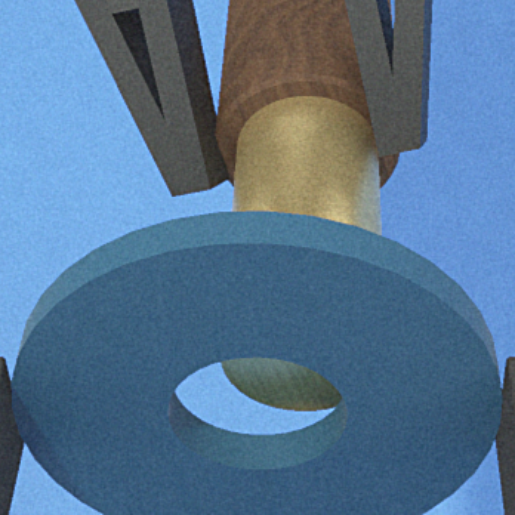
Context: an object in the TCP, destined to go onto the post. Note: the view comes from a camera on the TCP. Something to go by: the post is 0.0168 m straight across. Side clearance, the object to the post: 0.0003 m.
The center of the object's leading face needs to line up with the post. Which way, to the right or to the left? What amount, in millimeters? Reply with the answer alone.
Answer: right, 4.4 mm

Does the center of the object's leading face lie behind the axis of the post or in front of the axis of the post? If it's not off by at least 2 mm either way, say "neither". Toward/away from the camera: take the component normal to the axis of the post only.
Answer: neither
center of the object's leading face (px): (259, 381)
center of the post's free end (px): (304, 358)
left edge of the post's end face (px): (220, 356)
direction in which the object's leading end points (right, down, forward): [0.00, -0.63, 0.77]
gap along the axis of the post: 1.9 mm
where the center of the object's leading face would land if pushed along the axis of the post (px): (260, 365)
